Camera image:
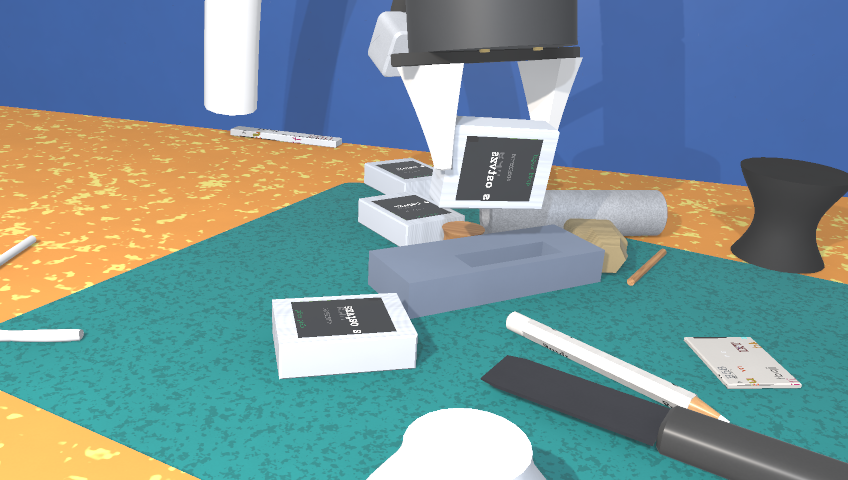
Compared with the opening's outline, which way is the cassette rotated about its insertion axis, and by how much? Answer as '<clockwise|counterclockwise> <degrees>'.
clockwise 11
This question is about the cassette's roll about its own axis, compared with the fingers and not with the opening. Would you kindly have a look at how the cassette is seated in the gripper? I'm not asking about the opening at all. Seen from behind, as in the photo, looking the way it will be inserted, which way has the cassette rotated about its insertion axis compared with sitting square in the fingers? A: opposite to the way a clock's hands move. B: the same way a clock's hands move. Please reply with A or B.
B
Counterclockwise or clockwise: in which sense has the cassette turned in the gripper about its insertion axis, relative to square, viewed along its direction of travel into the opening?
Clockwise
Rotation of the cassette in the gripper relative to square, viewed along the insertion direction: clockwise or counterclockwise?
Clockwise
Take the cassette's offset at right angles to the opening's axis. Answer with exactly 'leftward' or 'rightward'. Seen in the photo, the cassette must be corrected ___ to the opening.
rightward
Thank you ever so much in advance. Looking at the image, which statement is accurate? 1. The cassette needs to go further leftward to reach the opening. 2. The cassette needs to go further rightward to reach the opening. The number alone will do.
2
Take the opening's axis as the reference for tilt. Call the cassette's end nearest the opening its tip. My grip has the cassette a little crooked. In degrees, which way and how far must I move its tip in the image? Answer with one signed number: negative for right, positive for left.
-6°
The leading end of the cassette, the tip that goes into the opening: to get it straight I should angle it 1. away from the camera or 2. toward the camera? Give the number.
2
